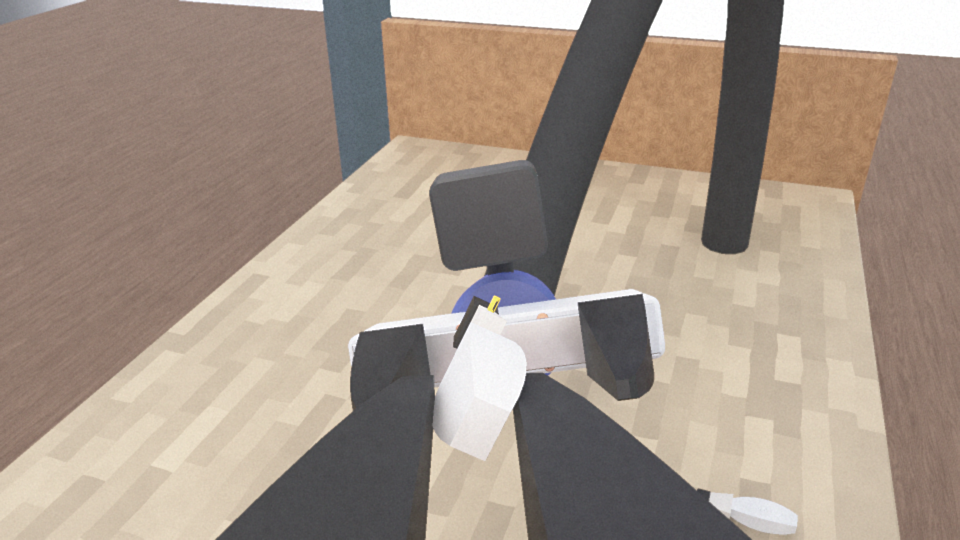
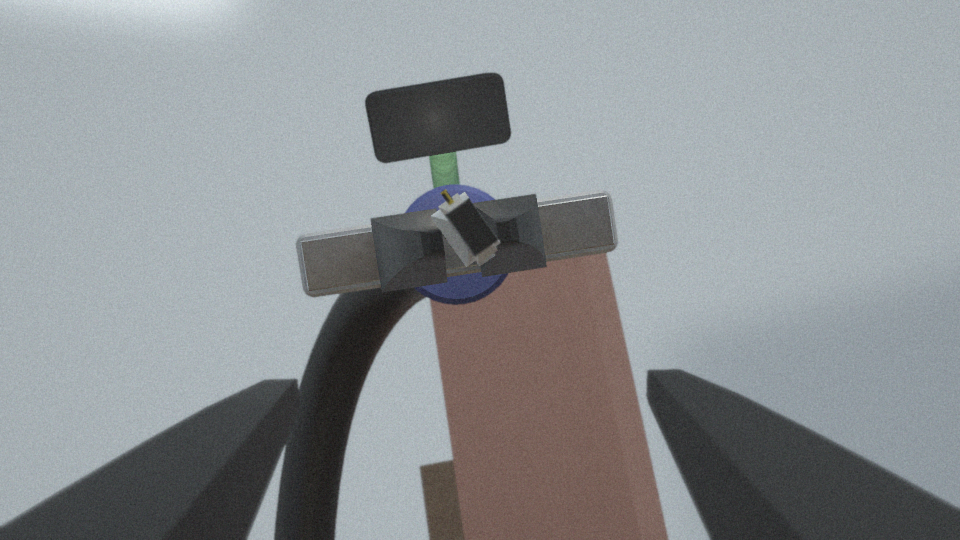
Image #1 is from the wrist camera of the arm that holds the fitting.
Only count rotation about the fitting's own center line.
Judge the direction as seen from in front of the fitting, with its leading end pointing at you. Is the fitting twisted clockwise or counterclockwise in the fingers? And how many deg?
Counterclockwise, 27°
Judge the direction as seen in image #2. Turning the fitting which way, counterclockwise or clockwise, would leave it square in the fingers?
Clockwise
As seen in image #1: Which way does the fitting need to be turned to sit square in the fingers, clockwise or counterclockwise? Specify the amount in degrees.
Counterclockwise, 27°
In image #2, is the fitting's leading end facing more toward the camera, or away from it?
Toward
